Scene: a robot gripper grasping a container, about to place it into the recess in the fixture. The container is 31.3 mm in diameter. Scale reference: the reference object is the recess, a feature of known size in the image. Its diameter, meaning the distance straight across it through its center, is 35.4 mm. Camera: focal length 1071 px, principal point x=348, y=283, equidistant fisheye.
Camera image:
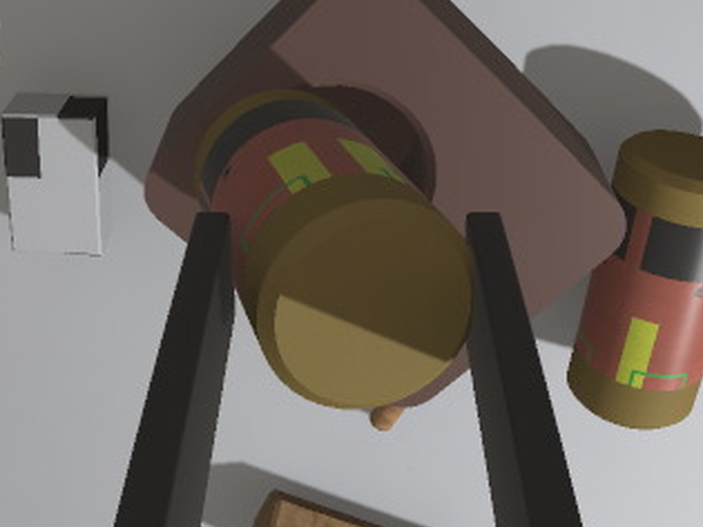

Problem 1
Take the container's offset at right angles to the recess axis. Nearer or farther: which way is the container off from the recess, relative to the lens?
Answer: Nearer

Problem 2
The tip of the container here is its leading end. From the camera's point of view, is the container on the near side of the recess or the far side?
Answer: The near side.

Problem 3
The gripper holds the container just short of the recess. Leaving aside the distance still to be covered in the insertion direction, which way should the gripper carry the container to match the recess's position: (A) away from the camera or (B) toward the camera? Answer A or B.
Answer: A

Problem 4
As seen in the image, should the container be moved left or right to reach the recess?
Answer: Right

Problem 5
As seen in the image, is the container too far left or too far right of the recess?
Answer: Too far left

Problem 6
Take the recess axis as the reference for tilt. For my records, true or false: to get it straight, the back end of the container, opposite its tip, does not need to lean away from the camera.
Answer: False

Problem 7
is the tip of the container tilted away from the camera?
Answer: yes

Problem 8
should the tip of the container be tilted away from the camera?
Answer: no

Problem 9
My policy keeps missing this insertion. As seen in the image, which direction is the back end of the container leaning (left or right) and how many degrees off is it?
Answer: Right, 15.1 degrees

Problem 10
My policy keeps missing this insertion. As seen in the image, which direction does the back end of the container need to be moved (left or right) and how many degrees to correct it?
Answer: Left, 15.1 degrees
